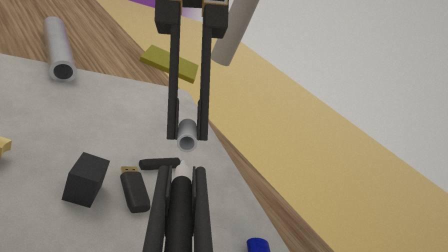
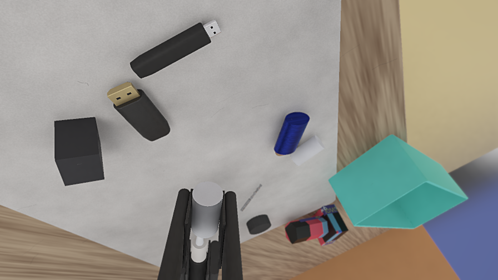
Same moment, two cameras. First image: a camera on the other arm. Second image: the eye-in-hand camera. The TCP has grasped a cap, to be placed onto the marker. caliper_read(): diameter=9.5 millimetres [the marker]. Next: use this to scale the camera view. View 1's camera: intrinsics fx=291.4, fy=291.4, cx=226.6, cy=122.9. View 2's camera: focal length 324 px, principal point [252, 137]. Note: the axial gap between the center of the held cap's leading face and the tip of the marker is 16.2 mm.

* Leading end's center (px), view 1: [187, 143]
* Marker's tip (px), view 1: [182, 162]
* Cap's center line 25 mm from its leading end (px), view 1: [187, 129]
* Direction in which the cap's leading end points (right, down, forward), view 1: [0.11, 0.39, -0.92]
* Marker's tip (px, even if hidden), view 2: [200, 232]
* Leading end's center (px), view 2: [204, 226]
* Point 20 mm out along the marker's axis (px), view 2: [201, 212]
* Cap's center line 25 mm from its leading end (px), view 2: [207, 198]
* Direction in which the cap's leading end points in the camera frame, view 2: [-0.15, 0.73, 0.67]
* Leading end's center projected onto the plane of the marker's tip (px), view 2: [203, 242]
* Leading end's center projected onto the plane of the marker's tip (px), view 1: [186, 154]
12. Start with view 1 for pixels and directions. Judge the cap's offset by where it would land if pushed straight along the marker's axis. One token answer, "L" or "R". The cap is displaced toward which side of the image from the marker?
R
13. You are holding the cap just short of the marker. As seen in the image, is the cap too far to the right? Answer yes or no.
Yes
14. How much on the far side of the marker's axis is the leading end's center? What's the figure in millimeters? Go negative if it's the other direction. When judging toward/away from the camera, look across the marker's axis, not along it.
-6
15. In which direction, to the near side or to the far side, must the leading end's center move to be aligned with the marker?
Far side
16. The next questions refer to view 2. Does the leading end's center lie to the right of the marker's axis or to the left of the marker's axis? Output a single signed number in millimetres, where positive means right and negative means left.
2
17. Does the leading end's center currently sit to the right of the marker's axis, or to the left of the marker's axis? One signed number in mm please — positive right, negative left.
2
